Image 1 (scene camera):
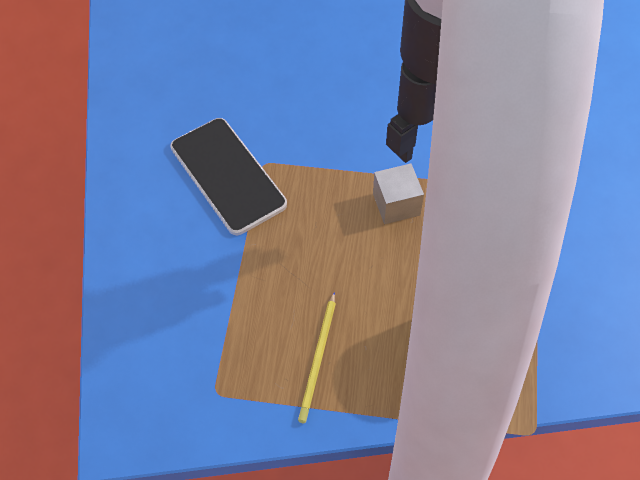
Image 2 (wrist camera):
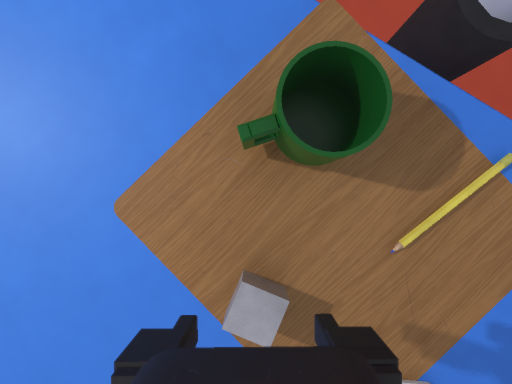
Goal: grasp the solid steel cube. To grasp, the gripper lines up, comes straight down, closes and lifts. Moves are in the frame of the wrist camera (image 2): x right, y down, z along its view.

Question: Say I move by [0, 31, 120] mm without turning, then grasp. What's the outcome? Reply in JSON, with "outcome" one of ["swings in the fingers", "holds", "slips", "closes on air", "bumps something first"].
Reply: {"outcome": "holds"}

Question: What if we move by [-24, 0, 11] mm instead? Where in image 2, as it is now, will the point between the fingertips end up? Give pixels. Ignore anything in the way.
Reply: [207, 319]

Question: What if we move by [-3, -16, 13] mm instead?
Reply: [250, 285]
